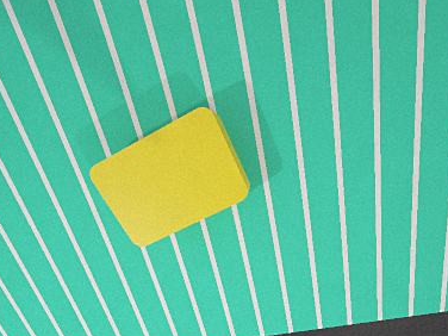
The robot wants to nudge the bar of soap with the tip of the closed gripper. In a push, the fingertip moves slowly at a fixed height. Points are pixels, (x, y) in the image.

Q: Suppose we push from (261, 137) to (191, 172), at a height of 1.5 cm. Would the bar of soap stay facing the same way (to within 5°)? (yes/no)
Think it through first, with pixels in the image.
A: In the image, it goes mostly left.
The center of mass is at (175, 181).
The push's line passes through the center of mass.
Pushing left, through the center of mass, slides it with almost no turn.
Answer: yes
